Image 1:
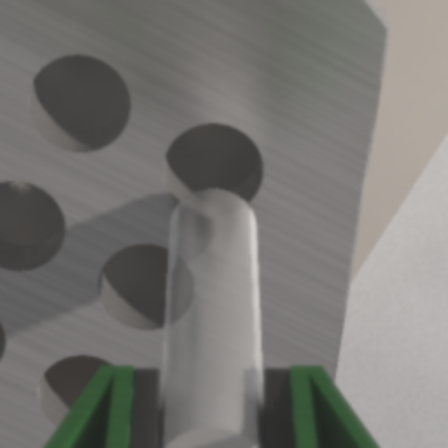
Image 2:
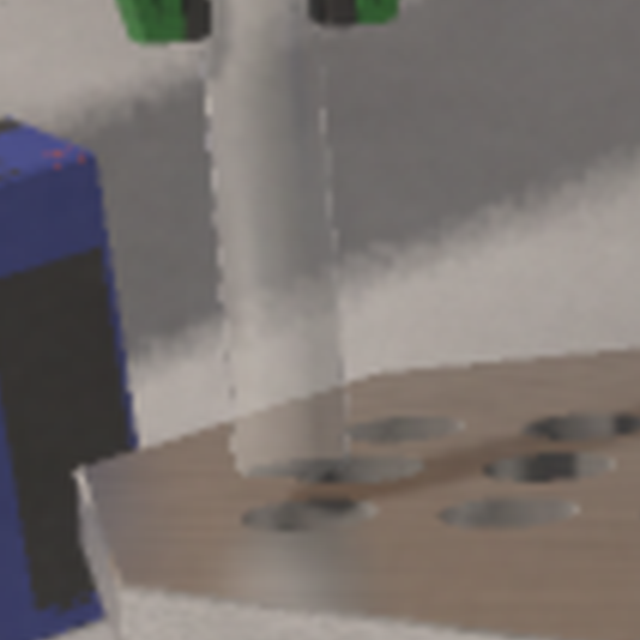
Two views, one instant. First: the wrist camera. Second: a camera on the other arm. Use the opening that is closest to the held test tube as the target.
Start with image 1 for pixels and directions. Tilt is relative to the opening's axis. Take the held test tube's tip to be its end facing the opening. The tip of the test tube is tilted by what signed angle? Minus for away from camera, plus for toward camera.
+3°
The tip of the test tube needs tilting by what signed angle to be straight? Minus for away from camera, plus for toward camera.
-3°
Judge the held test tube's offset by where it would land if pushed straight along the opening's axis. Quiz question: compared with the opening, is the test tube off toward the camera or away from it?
Away from it
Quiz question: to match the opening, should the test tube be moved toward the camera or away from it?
Toward it
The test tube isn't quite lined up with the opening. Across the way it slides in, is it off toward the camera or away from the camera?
away
